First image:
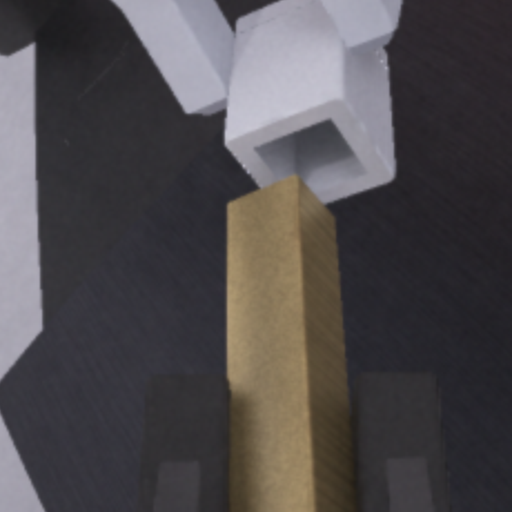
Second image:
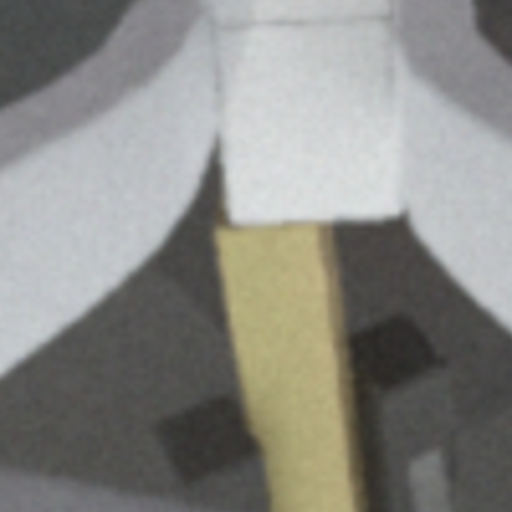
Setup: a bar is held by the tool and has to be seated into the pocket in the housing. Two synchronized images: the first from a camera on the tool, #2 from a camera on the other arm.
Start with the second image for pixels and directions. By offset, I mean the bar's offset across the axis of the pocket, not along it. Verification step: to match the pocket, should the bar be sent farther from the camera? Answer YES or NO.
NO

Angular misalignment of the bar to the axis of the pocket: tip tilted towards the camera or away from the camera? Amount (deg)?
towards, 2°

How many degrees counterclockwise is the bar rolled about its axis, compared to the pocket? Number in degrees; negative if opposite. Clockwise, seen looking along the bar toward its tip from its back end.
2

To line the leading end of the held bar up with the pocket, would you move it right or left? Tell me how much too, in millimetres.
right, 5 mm

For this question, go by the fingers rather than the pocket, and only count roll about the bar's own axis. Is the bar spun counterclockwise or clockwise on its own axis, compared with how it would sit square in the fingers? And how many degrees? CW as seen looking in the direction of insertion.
counterclockwise, 30°

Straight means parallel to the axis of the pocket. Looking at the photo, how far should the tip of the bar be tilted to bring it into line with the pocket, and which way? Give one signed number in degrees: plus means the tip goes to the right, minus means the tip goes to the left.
2°

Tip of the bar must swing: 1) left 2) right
2

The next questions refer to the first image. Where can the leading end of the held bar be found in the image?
(281, 212)

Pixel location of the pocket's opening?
(311, 160)

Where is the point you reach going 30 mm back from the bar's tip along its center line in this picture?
(290, 424)

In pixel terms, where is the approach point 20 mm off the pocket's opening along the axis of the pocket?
(310, 287)

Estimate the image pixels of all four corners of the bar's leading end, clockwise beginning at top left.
(225, 204), (296, 173), (336, 220), (268, 247)

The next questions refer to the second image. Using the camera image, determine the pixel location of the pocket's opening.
(320, 167)

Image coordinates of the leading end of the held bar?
(270, 193)

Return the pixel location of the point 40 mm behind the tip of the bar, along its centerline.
(312, 482)

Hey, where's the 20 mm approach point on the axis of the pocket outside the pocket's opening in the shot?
(333, 331)

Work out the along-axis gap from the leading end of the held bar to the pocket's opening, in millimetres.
4 mm

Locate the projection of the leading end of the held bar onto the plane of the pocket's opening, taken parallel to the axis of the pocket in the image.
(267, 155)

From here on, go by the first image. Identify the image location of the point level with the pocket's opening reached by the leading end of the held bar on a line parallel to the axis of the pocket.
(282, 186)
